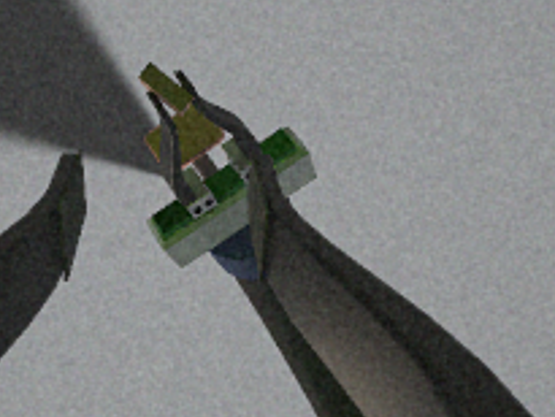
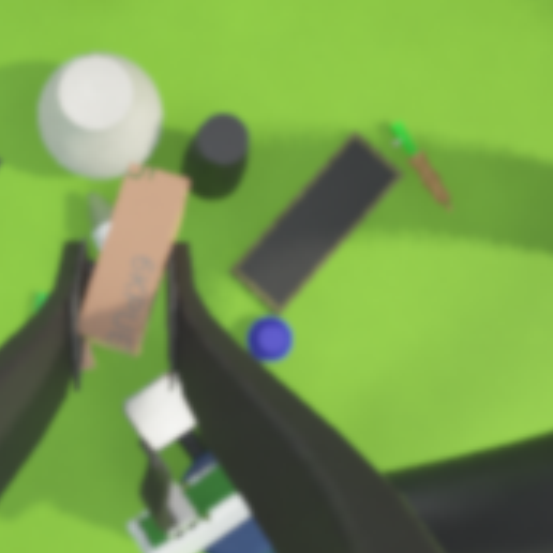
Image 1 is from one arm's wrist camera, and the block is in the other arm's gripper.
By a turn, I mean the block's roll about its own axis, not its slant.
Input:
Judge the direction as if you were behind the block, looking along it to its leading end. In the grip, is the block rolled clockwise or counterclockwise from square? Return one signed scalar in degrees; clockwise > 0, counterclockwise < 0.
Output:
+17
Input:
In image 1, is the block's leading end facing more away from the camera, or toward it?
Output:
Toward
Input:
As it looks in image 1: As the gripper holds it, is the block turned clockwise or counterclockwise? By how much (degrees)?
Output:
Counterclockwise, 17°
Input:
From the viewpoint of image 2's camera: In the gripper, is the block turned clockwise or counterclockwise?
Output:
Clockwise
